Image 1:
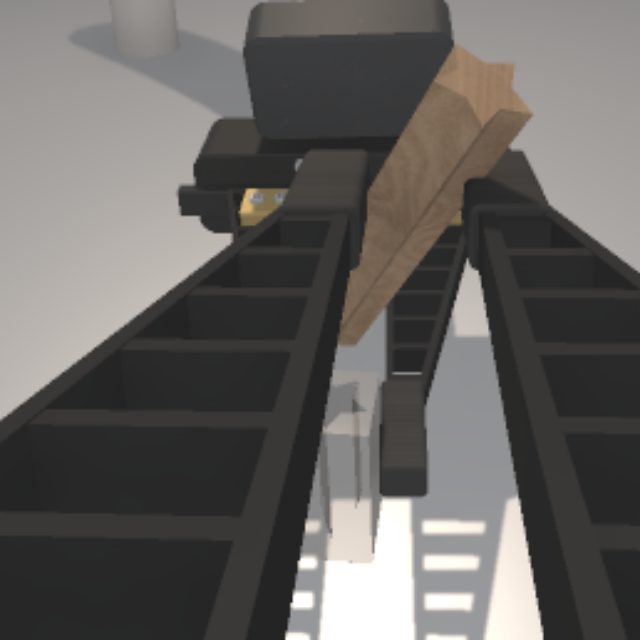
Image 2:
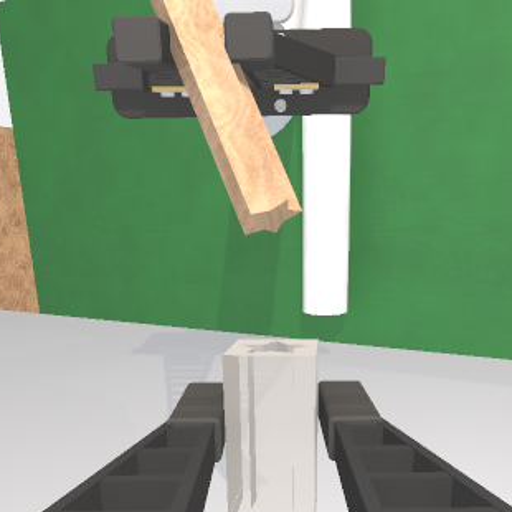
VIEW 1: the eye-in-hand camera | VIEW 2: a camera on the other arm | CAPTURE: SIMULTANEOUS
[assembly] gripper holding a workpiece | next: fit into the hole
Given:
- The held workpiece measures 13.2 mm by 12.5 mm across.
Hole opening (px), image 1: (332, 399)
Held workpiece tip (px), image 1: (323, 327)
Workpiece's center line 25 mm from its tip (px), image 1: (366, 262)
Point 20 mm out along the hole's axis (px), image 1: (327, 323)
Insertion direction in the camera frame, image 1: [0.02, 0.87, 0.49]
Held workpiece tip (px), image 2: (272, 218)
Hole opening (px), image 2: (273, 347)
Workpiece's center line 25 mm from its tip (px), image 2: (231, 119)
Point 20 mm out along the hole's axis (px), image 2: (272, 247)
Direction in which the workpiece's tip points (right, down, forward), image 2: [0.36, 0.92, -0.17]
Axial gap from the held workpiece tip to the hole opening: 25.7 mm
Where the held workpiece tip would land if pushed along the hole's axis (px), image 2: (273, 340)
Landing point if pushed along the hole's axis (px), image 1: (329, 428)

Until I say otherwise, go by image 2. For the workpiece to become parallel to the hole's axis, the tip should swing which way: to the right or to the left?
Left

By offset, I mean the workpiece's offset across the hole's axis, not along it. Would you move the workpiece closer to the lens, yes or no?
Yes

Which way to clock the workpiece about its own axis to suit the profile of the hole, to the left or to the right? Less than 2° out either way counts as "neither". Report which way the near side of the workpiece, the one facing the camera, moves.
Left

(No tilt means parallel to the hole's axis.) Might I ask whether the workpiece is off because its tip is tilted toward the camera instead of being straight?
Yes
